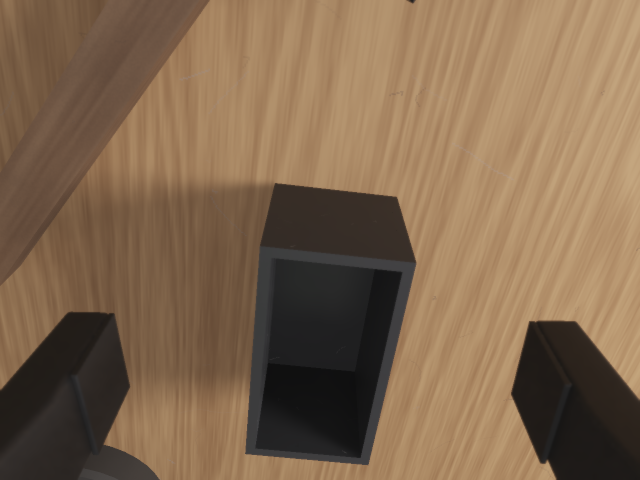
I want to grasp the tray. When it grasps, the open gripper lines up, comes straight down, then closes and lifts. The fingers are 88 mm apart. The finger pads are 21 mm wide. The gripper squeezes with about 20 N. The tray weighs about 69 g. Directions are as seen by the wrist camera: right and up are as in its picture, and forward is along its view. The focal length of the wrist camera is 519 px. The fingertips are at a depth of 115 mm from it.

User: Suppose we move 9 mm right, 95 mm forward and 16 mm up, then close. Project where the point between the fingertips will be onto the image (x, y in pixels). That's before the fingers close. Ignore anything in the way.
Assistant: [342, 262]

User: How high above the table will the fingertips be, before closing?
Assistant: 24 mm

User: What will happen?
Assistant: It's held firmly, and lifts cleanly.

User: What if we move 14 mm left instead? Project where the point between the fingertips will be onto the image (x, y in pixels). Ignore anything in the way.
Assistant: [258, 354]

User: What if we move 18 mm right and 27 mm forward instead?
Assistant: [386, 333]

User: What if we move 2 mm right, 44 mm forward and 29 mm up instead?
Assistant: [326, 229]

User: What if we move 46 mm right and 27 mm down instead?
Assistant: [526, 476]

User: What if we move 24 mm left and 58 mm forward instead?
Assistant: [248, 316]

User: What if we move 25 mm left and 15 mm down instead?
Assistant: [208, 422]

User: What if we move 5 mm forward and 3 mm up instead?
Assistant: [320, 335]
